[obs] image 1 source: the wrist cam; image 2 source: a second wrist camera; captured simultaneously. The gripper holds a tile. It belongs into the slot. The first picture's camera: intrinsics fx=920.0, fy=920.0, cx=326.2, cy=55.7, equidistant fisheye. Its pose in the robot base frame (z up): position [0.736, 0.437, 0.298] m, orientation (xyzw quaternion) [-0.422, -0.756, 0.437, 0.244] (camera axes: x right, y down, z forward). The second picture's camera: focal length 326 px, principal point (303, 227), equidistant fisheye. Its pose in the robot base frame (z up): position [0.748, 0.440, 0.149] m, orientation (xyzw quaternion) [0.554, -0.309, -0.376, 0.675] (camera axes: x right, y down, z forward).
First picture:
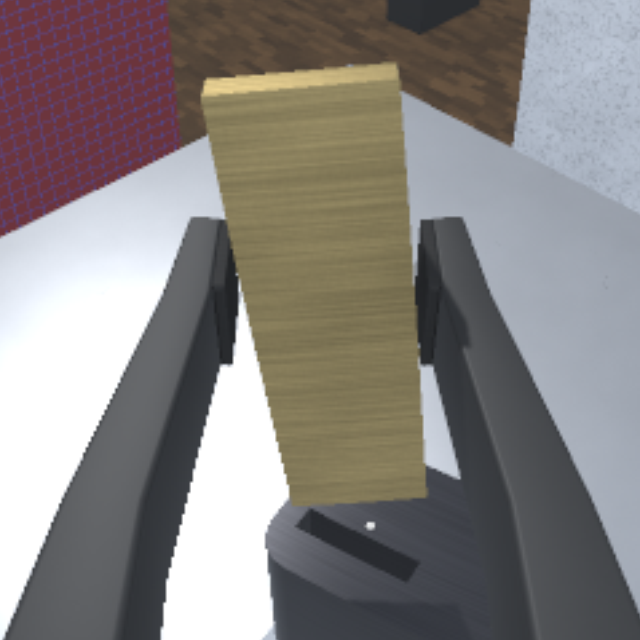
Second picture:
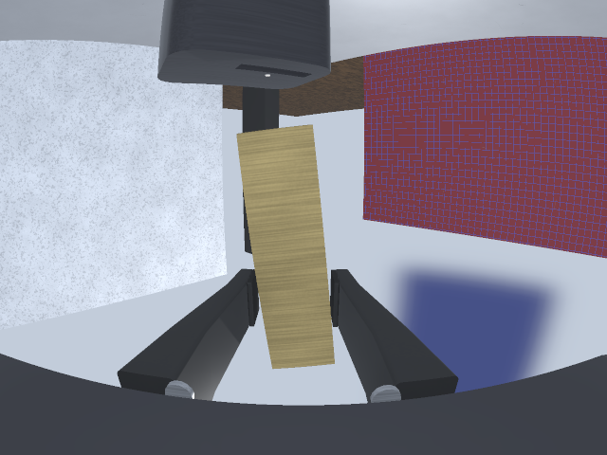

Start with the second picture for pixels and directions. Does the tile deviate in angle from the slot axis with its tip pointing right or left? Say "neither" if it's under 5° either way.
Left

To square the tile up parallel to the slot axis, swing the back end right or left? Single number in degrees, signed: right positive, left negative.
-6

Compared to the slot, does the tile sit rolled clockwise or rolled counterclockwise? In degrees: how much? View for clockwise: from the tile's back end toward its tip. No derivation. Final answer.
Counterclockwise, 32°

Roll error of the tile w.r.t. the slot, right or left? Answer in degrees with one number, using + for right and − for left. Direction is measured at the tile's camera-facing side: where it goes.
-32

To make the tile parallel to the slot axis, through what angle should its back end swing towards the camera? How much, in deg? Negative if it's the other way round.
+1

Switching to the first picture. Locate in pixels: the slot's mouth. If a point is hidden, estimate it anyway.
(357, 545)

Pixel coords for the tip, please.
(359, 493)

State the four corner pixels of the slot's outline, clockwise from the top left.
(309, 507), (420, 562), (407, 582), (295, 526)

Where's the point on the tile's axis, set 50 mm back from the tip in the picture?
(334, 324)

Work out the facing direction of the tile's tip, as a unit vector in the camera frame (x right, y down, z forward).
[0.11, 0.87, 0.47]

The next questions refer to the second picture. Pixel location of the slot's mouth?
(274, 70)

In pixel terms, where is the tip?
(274, 129)

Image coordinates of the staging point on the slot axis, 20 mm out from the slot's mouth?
(274, 124)

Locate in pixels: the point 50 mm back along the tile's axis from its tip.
(290, 263)

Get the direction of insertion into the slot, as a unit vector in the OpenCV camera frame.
[0.00, -0.98, -0.19]

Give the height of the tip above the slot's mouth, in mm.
21.8 mm

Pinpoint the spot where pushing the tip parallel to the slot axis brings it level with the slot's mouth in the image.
(275, 70)

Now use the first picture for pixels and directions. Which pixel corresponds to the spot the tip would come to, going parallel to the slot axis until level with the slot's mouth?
(356, 545)
